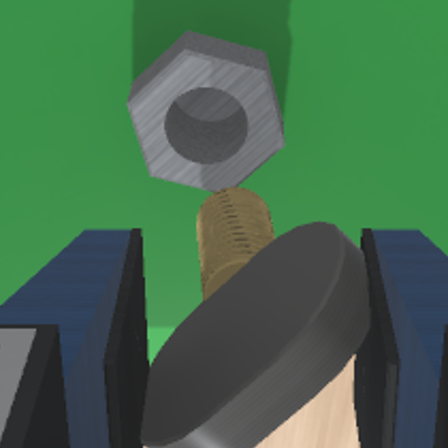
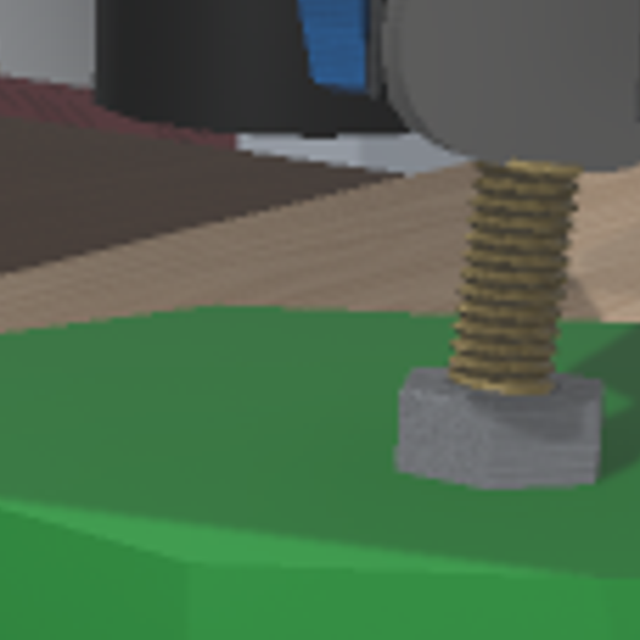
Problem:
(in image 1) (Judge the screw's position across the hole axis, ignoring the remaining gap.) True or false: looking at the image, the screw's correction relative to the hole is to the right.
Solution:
False
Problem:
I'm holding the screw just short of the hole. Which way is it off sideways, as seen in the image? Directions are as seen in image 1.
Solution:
Right.
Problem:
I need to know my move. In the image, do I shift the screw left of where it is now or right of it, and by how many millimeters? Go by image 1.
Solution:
Left of it, 3.3 mm
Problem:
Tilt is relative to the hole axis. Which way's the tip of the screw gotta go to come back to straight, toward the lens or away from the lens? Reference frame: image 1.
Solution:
Toward
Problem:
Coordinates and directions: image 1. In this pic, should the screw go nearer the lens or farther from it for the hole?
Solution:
Nearer
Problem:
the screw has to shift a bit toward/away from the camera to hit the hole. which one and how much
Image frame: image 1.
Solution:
toward, 9.7 mm
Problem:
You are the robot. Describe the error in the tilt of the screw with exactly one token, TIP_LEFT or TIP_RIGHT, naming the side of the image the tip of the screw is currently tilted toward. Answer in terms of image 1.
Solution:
TIP_LEFT
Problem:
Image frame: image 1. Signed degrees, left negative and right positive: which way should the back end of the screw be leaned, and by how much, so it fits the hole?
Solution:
-4°
